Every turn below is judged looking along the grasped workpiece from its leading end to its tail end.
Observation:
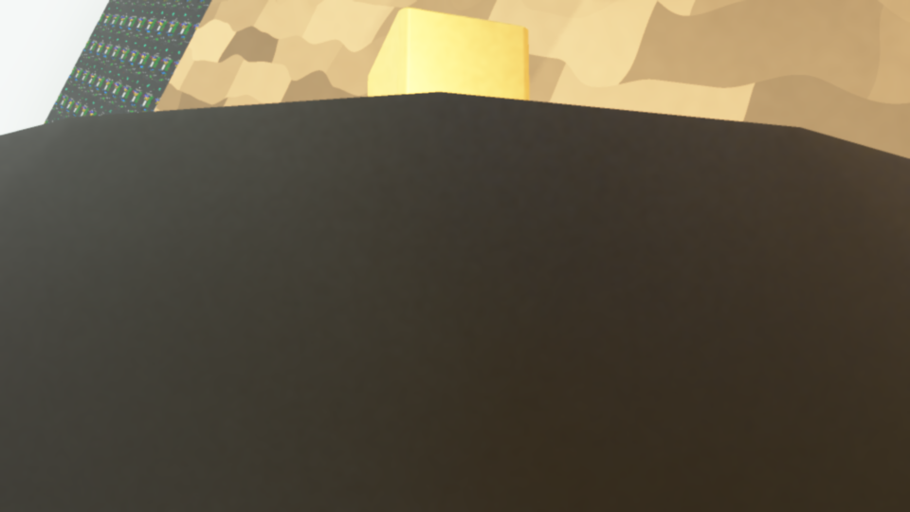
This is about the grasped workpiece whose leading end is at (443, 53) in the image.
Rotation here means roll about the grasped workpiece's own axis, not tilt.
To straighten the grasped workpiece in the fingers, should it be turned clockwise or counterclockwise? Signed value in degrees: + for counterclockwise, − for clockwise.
-16
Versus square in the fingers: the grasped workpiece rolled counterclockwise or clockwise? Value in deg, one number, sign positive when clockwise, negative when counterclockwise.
-16
